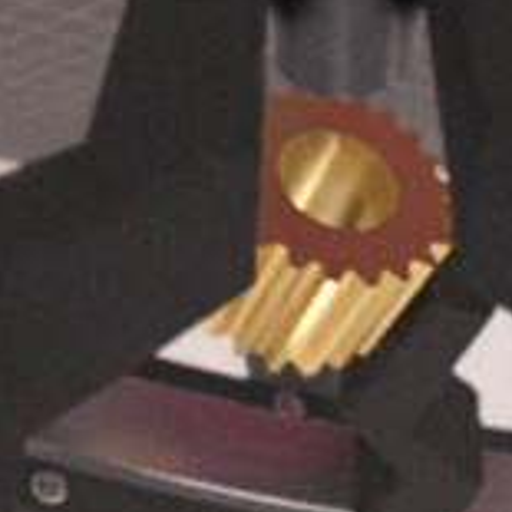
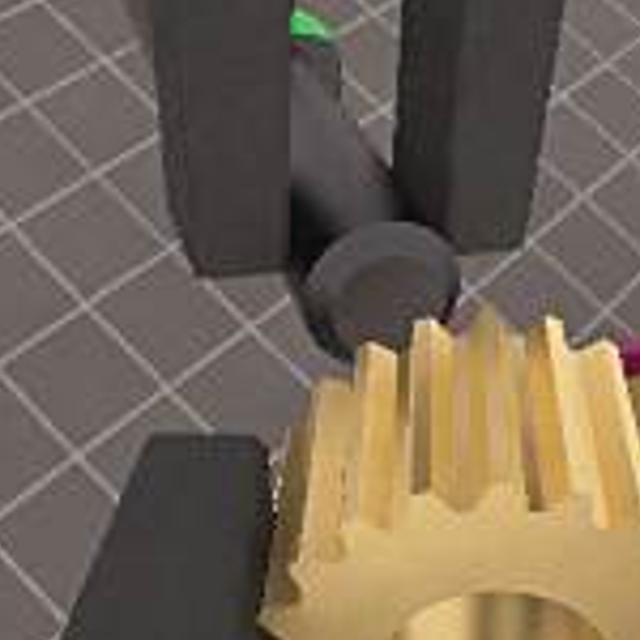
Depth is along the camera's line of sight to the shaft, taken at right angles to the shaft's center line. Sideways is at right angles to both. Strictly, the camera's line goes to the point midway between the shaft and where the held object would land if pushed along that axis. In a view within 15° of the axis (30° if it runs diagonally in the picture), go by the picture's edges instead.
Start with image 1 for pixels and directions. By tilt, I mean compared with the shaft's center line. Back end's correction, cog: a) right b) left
a
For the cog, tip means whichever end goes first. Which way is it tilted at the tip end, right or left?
right
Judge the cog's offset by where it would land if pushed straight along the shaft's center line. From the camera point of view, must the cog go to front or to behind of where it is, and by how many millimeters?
To front, 3 mm
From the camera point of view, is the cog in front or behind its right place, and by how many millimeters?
Behind, 3 mm
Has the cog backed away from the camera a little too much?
Yes
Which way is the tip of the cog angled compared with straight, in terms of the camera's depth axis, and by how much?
Away from the camera, 3°
